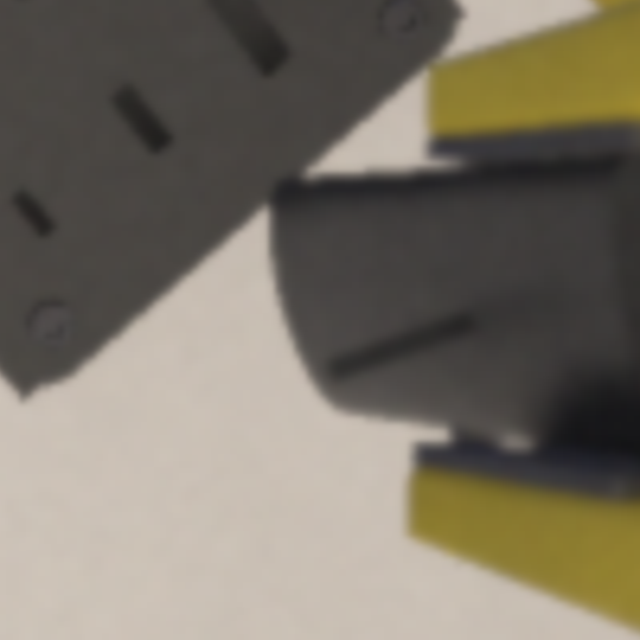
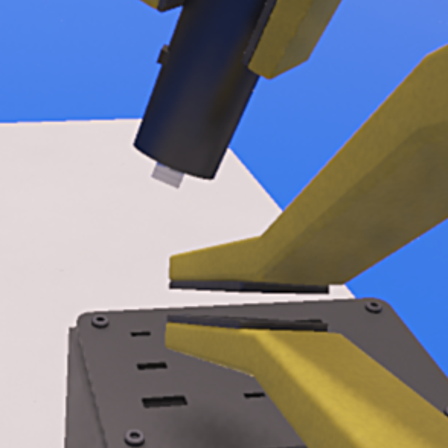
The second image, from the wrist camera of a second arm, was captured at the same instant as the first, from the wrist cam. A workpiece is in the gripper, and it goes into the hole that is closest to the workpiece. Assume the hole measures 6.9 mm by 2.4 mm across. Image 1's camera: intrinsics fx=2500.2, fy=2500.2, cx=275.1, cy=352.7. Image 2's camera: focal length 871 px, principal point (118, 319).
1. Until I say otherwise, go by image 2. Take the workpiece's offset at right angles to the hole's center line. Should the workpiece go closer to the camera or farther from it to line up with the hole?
Closer
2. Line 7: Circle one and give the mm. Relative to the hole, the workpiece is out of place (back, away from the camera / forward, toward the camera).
Back, away from the camera, 3.5 mm
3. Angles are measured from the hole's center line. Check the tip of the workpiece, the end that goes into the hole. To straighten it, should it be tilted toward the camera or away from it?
Toward the camera
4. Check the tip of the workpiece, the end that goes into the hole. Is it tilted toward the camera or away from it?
Away from it
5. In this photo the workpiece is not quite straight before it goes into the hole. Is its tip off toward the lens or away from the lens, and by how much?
Away from the lens, 8°
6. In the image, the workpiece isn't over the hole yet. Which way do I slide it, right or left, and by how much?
Right, 1.2 mm
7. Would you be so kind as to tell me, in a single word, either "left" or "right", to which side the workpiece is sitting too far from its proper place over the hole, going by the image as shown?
left
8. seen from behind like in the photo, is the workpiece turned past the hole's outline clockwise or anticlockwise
clockwise
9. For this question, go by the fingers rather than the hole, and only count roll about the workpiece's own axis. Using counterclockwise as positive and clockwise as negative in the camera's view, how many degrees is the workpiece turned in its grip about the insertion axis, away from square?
+20°
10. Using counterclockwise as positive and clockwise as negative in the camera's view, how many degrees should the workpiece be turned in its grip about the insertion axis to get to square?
-20°
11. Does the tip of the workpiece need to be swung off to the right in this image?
Yes.
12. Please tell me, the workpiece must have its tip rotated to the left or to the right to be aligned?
To the right.
